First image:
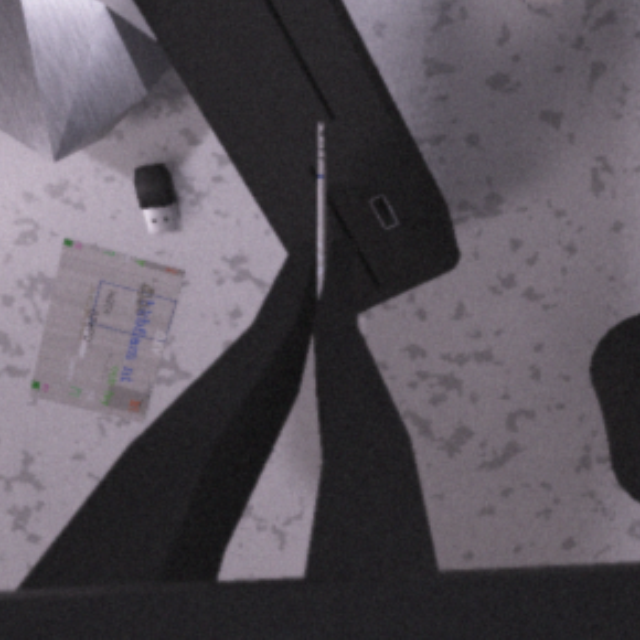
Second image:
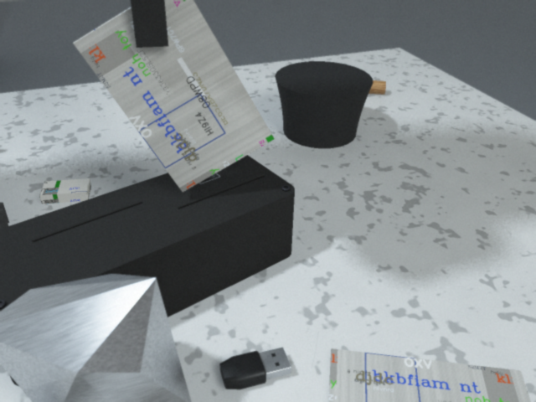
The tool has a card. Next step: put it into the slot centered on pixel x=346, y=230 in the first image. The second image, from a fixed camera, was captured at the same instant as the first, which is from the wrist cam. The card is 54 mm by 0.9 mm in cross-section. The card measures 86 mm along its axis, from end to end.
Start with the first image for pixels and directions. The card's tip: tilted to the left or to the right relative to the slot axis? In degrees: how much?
0°

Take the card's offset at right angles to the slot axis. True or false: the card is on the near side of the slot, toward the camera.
False

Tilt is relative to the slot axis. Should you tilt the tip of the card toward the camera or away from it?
toward

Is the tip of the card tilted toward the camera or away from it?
away

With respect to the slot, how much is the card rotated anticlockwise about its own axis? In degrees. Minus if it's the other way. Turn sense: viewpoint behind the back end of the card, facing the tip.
-26

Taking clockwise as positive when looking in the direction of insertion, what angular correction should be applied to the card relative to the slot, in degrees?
-26°

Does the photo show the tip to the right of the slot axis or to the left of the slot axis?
left

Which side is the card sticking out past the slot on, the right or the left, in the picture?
left
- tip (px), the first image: [325, 260]
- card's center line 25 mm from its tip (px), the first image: [324, 260]
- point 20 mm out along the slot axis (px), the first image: [341, 256]
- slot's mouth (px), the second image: [223, 190]
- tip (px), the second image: [228, 165]
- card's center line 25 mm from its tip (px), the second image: [201, 125]
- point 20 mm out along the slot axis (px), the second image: [222, 157]
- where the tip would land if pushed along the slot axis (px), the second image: [229, 195]
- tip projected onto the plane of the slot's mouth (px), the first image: [331, 235]

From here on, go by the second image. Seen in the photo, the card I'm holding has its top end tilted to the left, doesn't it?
Yes

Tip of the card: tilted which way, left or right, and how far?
29° to the right

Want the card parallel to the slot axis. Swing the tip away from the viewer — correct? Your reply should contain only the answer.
yes

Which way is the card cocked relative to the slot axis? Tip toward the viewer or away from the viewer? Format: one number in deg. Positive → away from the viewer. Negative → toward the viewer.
-4

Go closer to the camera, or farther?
Farther.

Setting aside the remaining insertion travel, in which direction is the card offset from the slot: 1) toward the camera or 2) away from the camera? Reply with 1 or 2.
1
